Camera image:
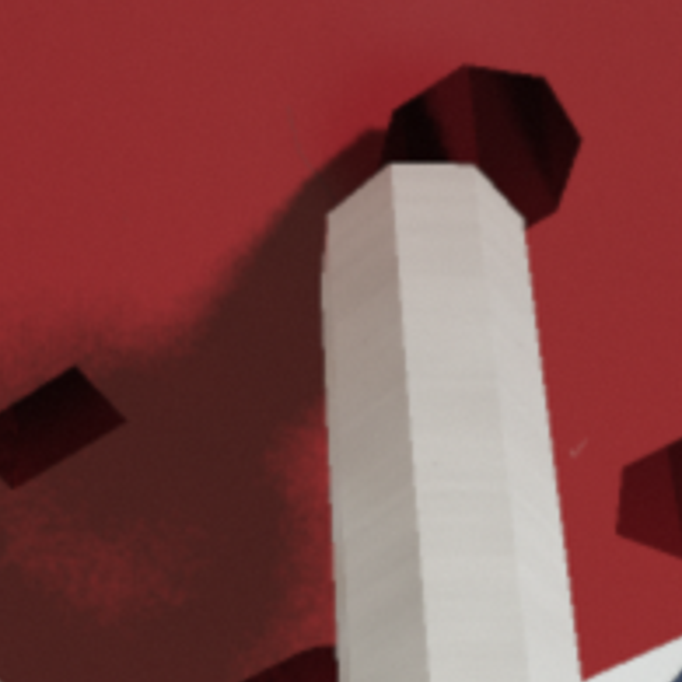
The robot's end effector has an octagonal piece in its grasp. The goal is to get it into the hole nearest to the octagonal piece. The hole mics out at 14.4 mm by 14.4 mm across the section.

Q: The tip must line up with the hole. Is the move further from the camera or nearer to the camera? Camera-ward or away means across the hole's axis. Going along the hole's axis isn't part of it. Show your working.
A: Tip at [420, 253], hole at [476, 162]
Gap along the axis ≈ 6.7 mm
Pushed straight in, it lands at [415, 196]
Its miss has a component of 22.8 px further from the camera
Scale that way ≈ 12.01 px/mm
Offset = 22.8 / 12.01 = 1.9 mm
Answer: Nearer

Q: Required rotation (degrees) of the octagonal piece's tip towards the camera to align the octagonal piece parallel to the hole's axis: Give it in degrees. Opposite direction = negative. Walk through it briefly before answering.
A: Tip at [420, 253]
30 mm back along its center line: [444, 542]
If it were straight, that would be at [444, 542]
The difference has a component of 0.0 px nearer to the camera
At about 11.26 px/mm, that's 0.0 / 11.26 = 0.0 mm
Its rear end leans asin(0.0 / 30) = 0° that way
Answer: 0

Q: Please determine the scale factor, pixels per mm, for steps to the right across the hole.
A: 13.7
